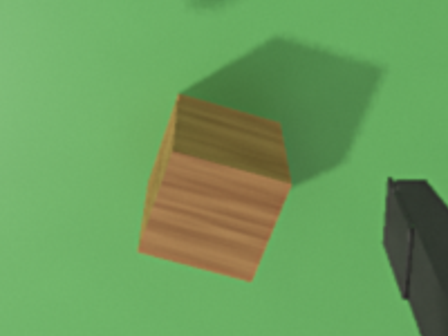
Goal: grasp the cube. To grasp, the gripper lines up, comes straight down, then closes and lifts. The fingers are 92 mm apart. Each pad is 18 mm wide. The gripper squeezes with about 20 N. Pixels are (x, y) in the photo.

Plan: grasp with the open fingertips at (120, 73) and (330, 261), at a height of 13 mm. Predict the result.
It's held firmly, and lifts cleanly.
